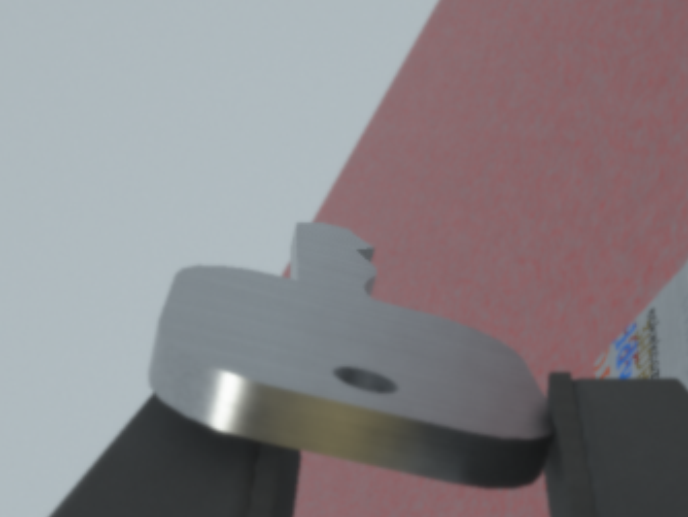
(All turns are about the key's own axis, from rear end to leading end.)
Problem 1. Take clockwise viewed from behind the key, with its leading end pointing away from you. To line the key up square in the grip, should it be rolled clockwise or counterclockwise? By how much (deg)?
Counterclockwise, 16°
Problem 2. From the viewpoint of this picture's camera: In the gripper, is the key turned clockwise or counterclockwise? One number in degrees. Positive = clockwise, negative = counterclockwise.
16
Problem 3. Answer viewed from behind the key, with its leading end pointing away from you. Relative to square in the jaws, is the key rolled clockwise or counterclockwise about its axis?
Clockwise
